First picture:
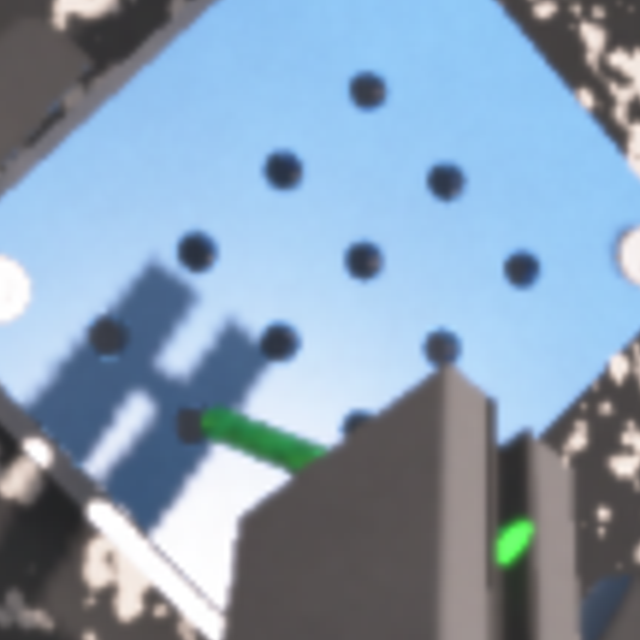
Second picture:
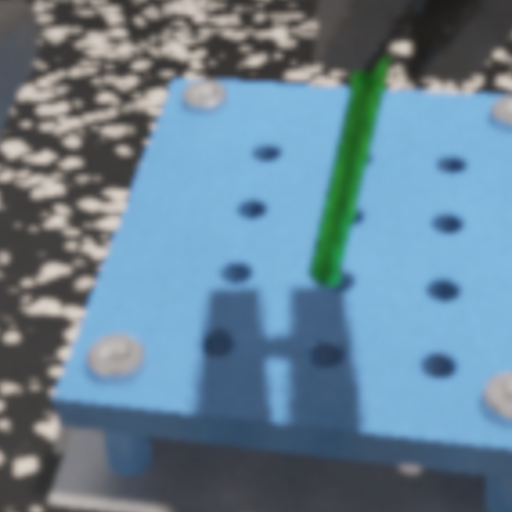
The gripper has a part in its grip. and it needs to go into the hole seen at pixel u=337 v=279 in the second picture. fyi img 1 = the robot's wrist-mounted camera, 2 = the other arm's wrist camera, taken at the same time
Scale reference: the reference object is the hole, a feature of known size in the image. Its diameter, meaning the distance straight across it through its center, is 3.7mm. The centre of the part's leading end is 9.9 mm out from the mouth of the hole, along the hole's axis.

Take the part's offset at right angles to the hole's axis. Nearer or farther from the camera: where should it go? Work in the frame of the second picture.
farther
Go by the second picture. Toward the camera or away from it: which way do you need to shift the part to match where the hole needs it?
Away
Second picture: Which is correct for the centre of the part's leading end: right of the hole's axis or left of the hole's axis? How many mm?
left, 2 mm
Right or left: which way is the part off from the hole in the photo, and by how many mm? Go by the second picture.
Left, 2 mm
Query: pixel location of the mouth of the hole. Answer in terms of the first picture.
(280, 342)
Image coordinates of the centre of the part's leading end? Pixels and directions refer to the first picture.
(217, 424)
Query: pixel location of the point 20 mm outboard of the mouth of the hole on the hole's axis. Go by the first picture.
(334, 336)
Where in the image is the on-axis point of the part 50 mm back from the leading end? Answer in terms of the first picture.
(479, 530)
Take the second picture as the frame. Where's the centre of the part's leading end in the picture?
(322, 277)
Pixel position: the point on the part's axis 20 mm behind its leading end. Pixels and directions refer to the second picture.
(360, 118)
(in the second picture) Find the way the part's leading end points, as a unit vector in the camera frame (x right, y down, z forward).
[-0.12, 0.87, 0.48]
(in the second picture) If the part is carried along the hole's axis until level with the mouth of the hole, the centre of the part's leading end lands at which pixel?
(325, 350)
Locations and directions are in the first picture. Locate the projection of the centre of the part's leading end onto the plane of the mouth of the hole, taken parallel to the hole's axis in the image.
(196, 422)
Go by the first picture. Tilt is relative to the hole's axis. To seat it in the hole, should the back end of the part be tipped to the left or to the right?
left
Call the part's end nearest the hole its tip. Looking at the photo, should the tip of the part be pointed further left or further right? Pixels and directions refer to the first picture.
It should be pointed further right.
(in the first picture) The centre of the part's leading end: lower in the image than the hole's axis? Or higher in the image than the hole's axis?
lower
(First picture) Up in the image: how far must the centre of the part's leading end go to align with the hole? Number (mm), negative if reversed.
+8
